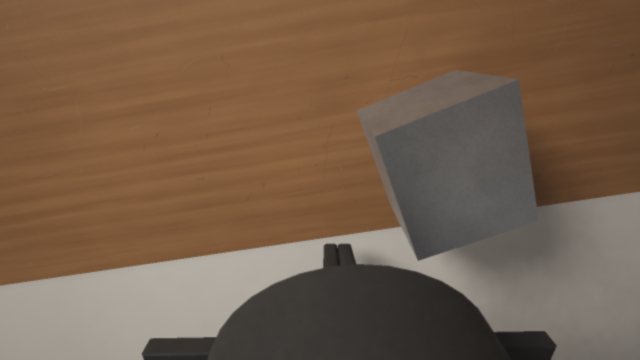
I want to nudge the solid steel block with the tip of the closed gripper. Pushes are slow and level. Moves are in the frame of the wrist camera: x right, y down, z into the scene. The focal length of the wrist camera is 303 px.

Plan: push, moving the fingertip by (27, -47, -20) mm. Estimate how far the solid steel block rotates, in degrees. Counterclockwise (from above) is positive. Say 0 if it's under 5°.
-15
